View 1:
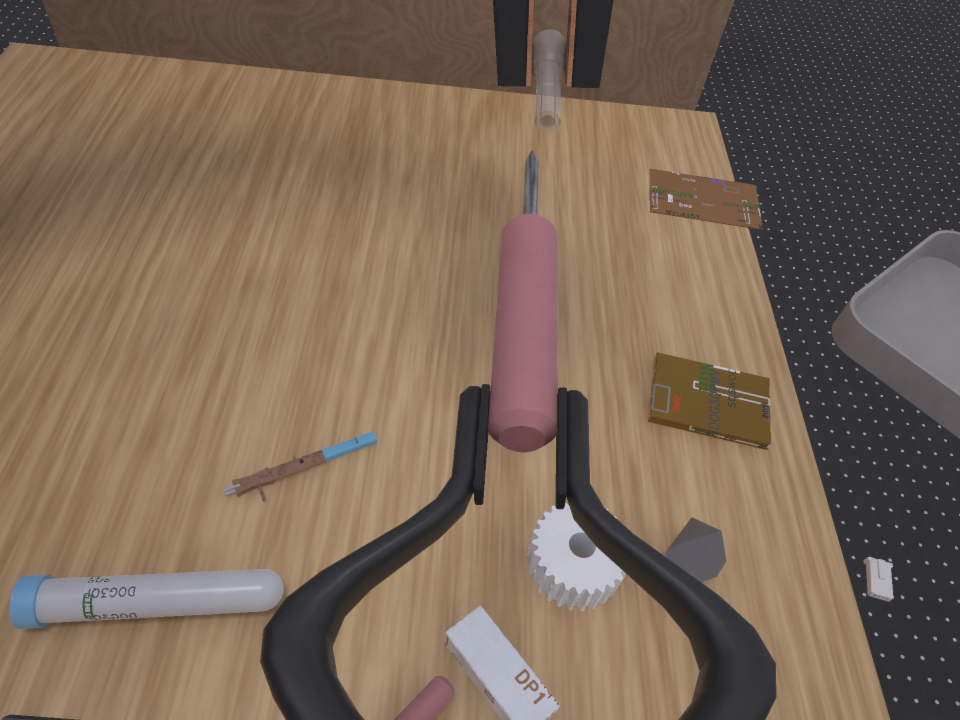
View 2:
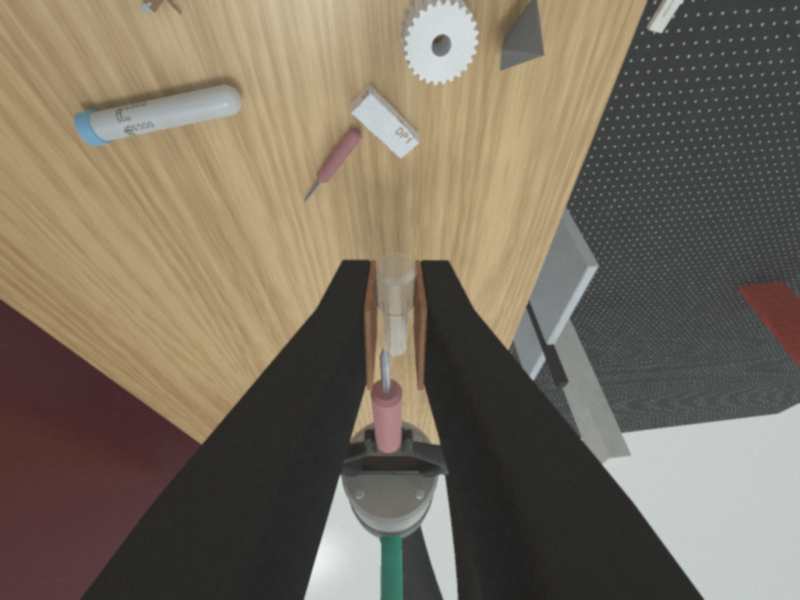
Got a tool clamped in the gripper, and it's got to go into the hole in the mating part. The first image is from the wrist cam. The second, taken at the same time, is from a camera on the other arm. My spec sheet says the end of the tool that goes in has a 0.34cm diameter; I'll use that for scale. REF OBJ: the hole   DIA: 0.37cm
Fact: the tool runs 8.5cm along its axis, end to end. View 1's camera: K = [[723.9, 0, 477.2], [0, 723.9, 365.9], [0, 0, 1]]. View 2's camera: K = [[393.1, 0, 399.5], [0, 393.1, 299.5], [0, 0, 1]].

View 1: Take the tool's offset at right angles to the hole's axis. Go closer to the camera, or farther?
Closer.

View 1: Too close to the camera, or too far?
Too far.

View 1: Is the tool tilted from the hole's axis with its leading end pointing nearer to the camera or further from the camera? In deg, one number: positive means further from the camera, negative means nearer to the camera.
+3

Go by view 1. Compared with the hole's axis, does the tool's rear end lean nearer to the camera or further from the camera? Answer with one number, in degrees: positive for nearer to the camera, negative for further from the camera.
+3

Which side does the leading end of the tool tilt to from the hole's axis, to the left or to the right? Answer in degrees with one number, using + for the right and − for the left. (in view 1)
0
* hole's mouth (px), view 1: (547, 121)
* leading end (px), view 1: (532, 151)
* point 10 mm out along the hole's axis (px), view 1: (547, 146)
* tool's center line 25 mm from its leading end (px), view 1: (530, 215)
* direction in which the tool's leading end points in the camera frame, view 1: [0.07, -0.77, 0.64]
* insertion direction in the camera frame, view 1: [0.07, -0.80, 0.59]
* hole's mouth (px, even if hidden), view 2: (395, 346)
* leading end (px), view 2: (384, 347)
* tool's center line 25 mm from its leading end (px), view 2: (386, 384)
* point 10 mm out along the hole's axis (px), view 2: (395, 362)
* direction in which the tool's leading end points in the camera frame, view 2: [0.01, -0.62, -0.78]
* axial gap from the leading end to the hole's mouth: 7.0 mm
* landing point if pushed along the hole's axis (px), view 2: (383, 335)
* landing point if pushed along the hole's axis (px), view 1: (533, 133)
